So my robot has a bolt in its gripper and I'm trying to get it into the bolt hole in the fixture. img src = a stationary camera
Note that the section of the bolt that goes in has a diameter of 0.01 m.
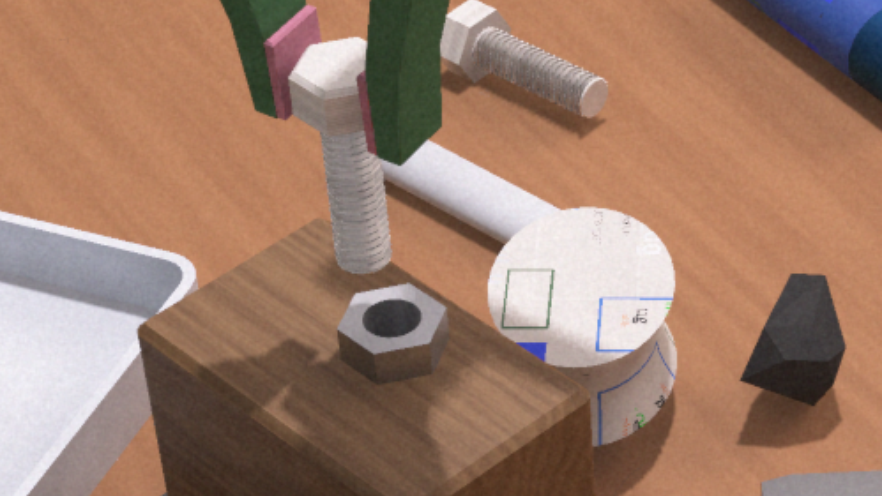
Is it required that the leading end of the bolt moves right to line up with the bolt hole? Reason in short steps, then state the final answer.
Tip at [364, 257], bolt hole at [391, 318]
Gap along the axis ≈ 11.9 mm
Pushed straight in, it lands at [370, 309]
Its miss has a component of 20.8 px left
Scale that way ≈ 5.68 px/mm
Offset = 20.8 / 5.68 = 3.7 mm
Final answer: Yes
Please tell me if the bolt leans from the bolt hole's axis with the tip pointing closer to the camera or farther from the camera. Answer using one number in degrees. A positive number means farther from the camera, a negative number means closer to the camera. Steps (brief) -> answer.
Tip at [364, 257]
30 mm back along its center line: [347, 119]
If it were straight, that would be at [347, 119]
The difference has a component of 0.0 px closer to the camera
At about 3.53 px/mm, that's 0.0 / 3.53 = 0.0 mm
Its back end leans asin(0.0 / 30) = 0° that way
Final answer: 0
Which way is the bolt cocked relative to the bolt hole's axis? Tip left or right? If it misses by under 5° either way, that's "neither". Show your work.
Tip at [364, 257]
30 mm back along its center line: [347, 119]
If it were straight, that would be at [347, 119]
The difference has a component of 0.0 px right
At about 5.98 px/mm, that's 0.0 / 5.98 = 0.0 mm
Its back end leans asin(0.0 / 30) = 0° that way
Final answer: neither
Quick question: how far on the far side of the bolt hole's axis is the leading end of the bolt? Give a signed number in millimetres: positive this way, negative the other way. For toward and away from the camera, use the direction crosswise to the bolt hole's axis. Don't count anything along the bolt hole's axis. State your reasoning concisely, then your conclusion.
Tip at [364, 257], bolt hole at [391, 318]
Gap along the axis ≈ 11.9 mm
Pushed straight in, it lands at [370, 309]
Its miss has a component of 10.7 px farther from the camera
Scale that way ≈ 3.64 px/mm
Offset = 10.7 / 3.64 = 2.9 mm
Final answer: 2.9
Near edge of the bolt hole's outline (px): [394, 337]
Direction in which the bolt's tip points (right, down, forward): [0.03, 0.76, 0.65]
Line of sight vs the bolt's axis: 51°
